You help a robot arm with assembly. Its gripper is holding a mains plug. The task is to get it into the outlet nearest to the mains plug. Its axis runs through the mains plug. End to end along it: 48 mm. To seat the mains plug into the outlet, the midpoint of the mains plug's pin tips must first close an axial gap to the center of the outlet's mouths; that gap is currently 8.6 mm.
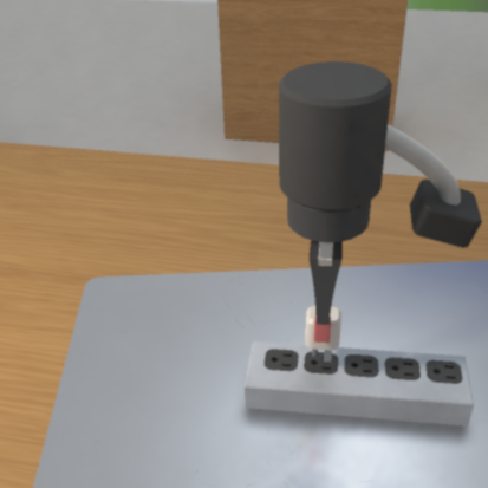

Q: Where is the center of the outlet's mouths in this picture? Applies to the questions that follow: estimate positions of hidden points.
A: (321, 362)
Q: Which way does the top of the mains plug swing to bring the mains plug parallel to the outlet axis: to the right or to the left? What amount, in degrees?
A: 0.0°
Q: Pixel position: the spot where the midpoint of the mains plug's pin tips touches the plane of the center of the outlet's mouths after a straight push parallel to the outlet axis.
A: (321, 362)
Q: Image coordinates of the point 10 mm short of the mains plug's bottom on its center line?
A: (322, 347)
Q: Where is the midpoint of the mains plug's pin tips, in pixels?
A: (321, 355)
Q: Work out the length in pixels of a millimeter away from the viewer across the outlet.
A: 0.8
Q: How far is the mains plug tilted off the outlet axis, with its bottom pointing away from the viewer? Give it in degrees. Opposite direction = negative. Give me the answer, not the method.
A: 0.0
